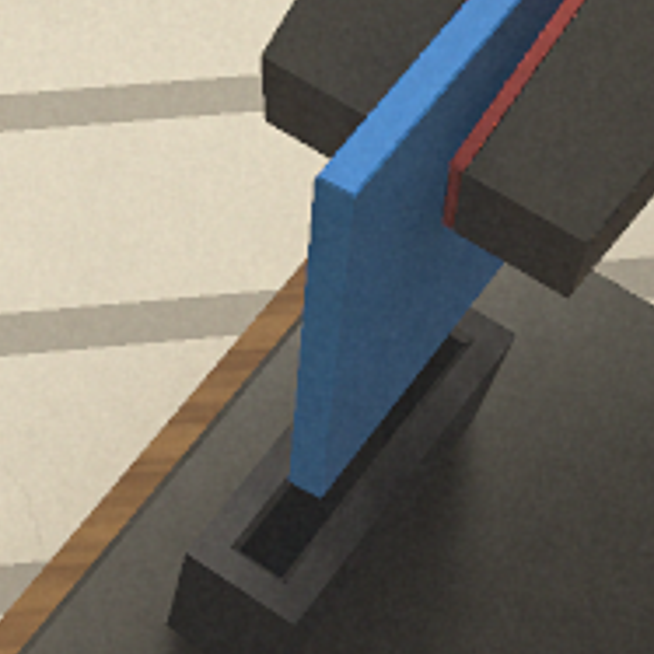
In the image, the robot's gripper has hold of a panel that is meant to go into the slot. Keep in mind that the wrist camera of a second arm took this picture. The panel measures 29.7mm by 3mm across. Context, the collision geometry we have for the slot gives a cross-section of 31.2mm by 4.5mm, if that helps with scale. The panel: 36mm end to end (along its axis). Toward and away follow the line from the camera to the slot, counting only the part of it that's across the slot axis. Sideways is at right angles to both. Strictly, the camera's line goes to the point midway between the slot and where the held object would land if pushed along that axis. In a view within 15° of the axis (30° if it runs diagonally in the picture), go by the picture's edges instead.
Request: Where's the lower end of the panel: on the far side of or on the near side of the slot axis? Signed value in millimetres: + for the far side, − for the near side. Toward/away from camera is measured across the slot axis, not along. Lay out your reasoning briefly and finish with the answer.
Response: Leading end at (401, 368), slot at (356, 439)
Gap along the axis ≈ 13.3 mm
Pushed straight in, it lands at (367, 448)
Its miss has a component of 4.4 px to the near side
Scale that way ≈ 9.37 px/mm
Offset = 4.4 / 9.37 = 0.5 mm
Answer: -0.5

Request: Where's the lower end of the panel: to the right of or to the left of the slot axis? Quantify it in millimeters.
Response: Right, 1.2 mm

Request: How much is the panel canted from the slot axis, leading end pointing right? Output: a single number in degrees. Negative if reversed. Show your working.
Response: Leading end at (401, 368)
30 mm back along its center line: (443, 106)
If it were straight, that would be at (499, 130)
The difference has a component of 60.3 px left
At about 14.62 px/mm, that's 60.3 / 14.62 = 4.1 mm
Its top leans asin(4.1 / 30) = 8° that way, so its leading end points right
Answer: 8

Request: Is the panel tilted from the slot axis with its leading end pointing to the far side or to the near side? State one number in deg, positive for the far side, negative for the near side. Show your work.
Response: If it were straight, the panel would be seen about 36° from end-on
It's seen about 37° from end-on
Its top leans 37 - 36 = 1° to the far side, so its leading end points to the near side
Answer: -1

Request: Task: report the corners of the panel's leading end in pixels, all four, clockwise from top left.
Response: (475, 246), (506, 260), (320, 499), (288, 482)

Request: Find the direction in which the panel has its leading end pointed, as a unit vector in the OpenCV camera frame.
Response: [0.10, 0.51, 0.86]

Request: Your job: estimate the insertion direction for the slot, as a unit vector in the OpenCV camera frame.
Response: [-0.02, 0.45, 0.89]
